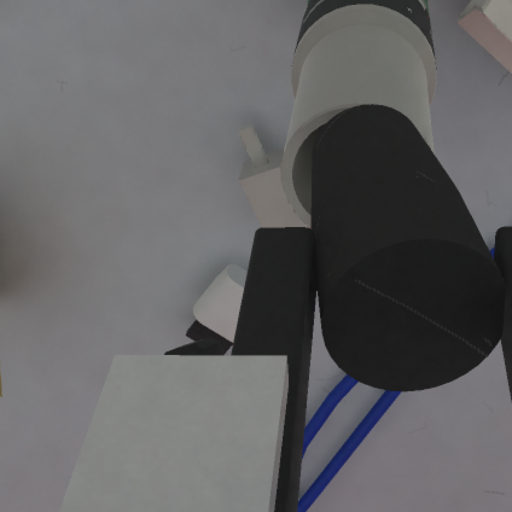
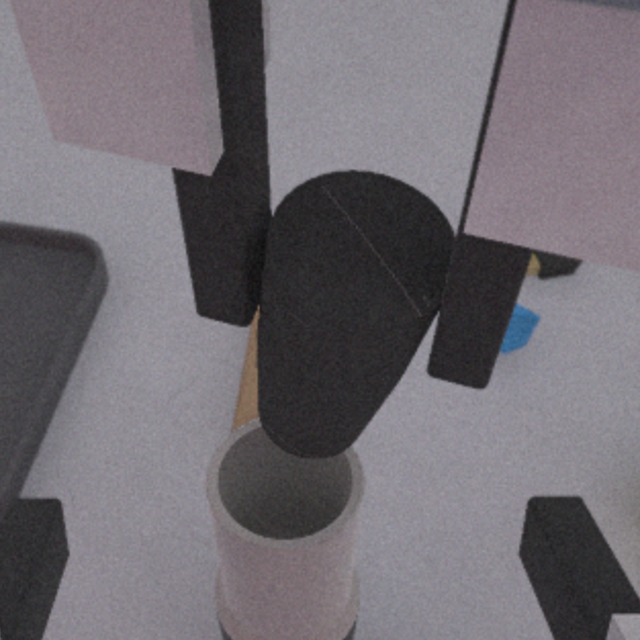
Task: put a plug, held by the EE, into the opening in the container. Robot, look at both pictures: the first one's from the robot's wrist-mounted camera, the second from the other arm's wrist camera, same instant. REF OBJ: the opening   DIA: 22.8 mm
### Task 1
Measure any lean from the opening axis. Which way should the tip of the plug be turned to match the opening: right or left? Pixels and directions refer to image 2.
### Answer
Right
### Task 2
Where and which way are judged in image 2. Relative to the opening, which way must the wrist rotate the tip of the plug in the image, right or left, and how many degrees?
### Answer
Right, 7 degrees
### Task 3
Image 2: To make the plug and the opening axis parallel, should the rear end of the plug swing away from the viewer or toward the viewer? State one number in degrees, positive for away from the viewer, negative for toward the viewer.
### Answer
6
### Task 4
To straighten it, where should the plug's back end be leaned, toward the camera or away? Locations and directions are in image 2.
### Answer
It should be leaned away from the camera.
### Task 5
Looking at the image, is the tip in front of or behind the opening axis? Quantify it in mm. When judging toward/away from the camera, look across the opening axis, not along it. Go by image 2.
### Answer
7.6 mm behind
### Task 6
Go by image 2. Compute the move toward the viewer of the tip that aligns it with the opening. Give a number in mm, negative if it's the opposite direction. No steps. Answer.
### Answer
7.6
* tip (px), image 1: (367, 154)
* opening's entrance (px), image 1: (358, 176)
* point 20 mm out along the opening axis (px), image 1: (355, 234)
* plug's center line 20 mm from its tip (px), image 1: (387, 221)
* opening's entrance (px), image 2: (284, 479)
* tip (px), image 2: (311, 410)
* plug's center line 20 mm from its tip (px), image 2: (332, 345)
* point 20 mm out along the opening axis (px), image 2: (283, 412)
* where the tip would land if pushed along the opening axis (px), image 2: (310, 440)
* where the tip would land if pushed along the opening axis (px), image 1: (368, 130)
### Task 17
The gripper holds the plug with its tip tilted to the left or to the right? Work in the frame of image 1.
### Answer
The tip is tilted to the left.
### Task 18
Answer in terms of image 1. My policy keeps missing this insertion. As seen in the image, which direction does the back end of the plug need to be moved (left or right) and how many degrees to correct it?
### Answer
Left, 9 degrees
